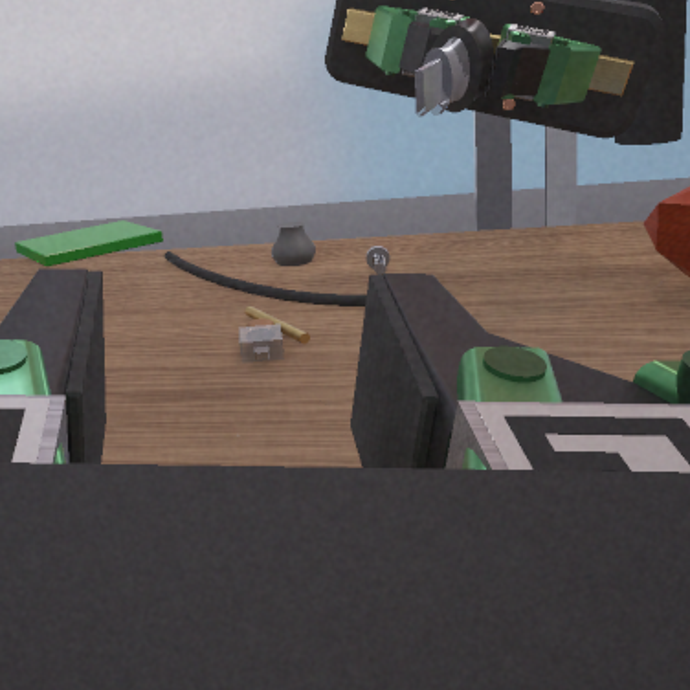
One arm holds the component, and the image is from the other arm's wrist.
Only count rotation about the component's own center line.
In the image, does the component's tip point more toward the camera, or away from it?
toward
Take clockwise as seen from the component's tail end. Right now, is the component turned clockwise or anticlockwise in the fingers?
clockwise
